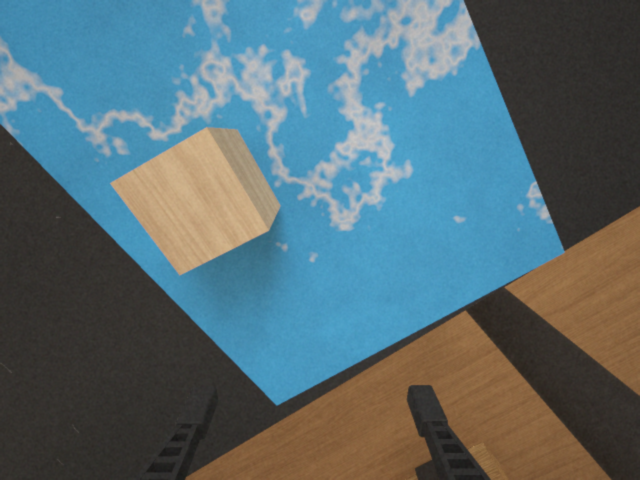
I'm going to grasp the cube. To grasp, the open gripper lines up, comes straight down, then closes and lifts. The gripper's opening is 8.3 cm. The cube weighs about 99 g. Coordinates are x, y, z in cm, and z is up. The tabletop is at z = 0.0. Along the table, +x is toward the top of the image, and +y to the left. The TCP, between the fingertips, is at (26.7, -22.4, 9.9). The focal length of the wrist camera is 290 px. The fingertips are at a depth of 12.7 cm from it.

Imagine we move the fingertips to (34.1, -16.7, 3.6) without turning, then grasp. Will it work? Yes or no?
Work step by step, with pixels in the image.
Open fingertips: (134, 198) and (285, 199)
Their height above the table: 3.6 cm
Way in: clear.
The fingers overlap it by 1.9 cm from their tips.
Width at the pads: 6.4 cm
Once gripped, the pads press on it about 25° from head-on.
Weight: about 99 g
Center of mass: (210, 196), 0.2 cm horizontally from the middle of where it's gripped
The pads can hold that.
Answer: Yes

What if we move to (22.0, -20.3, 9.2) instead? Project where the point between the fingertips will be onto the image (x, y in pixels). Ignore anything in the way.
(273, 452)

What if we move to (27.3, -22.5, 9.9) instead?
(316, 382)
